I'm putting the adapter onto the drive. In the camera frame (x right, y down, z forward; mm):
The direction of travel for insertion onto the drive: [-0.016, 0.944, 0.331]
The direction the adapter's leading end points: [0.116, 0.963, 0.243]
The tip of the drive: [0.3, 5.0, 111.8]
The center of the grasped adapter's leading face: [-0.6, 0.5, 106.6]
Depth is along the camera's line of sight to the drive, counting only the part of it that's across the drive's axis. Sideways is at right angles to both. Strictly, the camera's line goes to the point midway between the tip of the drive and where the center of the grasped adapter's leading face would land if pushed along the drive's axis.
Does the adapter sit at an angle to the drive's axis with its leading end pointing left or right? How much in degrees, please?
8 degrees right
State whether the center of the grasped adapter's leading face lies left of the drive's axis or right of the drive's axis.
left
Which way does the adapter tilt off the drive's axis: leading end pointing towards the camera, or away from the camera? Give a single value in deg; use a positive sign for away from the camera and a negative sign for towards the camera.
-5
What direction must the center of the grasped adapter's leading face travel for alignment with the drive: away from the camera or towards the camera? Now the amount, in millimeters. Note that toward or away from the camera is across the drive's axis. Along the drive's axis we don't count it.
3.4 mm away
